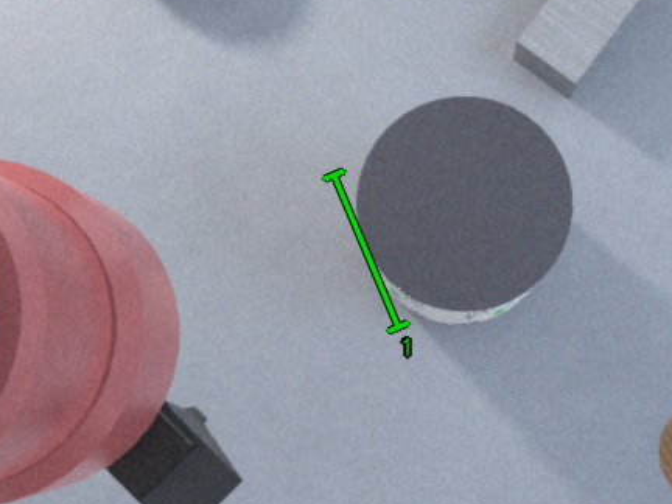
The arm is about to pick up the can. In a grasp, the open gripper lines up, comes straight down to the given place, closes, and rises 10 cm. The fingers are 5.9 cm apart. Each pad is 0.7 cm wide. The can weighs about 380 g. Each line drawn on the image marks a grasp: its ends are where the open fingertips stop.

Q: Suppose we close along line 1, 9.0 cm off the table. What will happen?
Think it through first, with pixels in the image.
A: Open fingertips: [334, 175] and [398, 327]
Way in: clear.
The fingers overlap it by 2.0 cm from their tips.
They meet a corner or a slope.
That's too steep for friction to hold.
Answer: It slips out as the fingers close.
